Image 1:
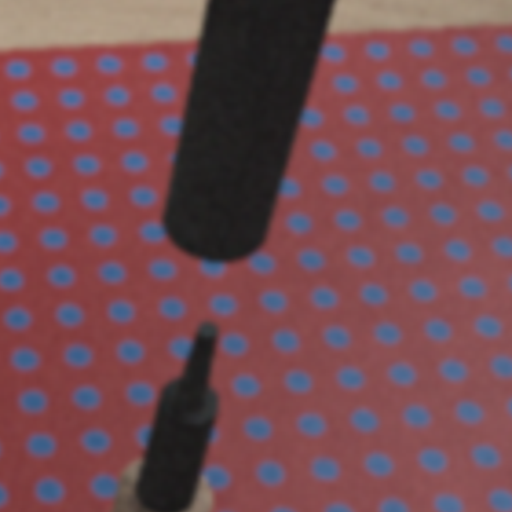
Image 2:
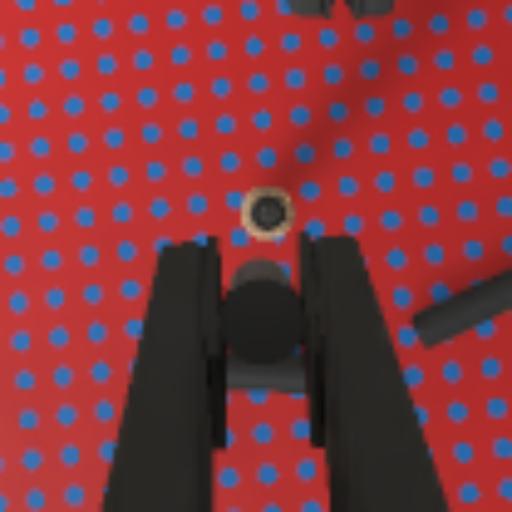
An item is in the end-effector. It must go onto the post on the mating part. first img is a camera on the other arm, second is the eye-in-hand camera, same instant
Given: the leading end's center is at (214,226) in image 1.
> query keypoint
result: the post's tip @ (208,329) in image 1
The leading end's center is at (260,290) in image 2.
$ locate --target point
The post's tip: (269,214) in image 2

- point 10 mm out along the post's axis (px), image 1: (228,254)
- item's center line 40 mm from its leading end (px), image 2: (262,315)
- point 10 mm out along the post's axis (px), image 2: (270,215)
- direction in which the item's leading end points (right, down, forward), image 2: [0.05, 0.13, 0.99]
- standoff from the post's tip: 1 mm
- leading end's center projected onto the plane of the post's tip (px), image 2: (260,289)
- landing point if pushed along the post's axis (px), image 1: (212,231)

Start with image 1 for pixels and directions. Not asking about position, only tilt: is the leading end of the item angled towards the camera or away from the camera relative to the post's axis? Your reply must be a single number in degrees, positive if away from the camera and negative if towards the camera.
0

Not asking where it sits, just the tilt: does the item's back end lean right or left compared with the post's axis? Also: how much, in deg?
0°

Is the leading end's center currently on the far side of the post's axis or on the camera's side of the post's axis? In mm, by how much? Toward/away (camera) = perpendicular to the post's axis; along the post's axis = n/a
far side, 13 mm

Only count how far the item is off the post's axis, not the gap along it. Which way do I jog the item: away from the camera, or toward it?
toward

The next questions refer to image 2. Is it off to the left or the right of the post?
left
